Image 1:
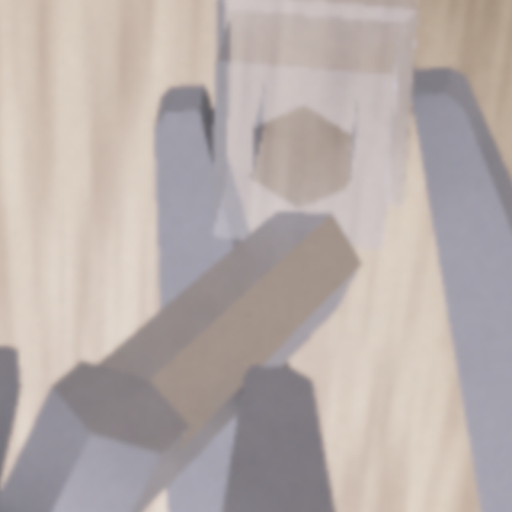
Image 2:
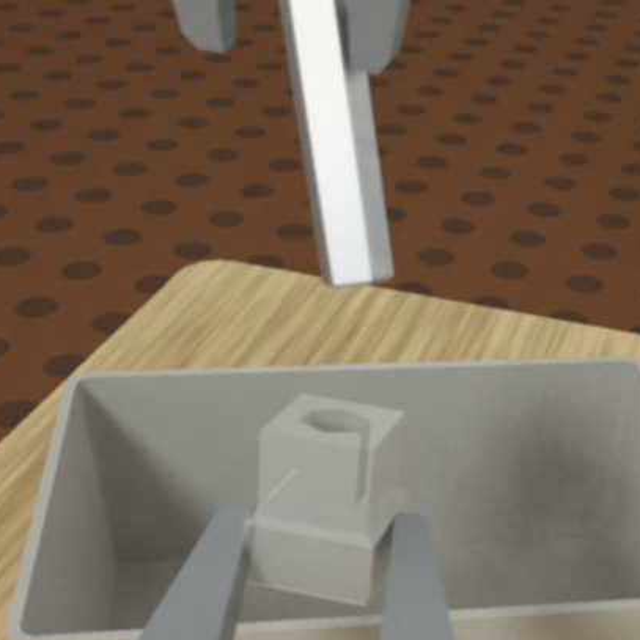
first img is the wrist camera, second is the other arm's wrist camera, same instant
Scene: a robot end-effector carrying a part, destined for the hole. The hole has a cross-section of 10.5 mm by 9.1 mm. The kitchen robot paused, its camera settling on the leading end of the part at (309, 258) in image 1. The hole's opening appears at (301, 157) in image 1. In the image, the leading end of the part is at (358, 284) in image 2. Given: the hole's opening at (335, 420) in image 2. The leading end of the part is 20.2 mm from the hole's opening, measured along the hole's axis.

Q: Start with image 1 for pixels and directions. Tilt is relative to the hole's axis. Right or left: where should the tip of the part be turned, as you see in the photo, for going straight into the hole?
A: left
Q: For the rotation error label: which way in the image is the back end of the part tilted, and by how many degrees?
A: Left, 15°
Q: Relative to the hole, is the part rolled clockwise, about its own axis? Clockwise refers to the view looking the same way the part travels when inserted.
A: Yes
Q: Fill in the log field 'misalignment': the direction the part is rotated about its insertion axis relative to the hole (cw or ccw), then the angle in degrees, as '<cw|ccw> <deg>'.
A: cw 23
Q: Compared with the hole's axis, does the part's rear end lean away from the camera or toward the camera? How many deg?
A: Toward, 4°
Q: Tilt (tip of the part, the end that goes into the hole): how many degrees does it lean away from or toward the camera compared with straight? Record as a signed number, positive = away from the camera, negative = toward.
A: 4°
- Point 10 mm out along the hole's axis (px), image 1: (293, 201)
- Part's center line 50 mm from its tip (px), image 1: (66, 487)
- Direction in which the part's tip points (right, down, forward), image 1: [0.24, -0.37, 0.90]
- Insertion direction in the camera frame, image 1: [0.00, -0.50, 0.87]
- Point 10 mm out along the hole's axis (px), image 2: (339, 353)
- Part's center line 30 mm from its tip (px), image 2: (323, 41)
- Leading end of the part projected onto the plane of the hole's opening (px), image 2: (349, 424)
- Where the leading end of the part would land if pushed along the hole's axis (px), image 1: (325, 164)
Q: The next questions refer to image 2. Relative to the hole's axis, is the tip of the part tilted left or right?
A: Right
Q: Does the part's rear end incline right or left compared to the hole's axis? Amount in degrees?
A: Left, 12°
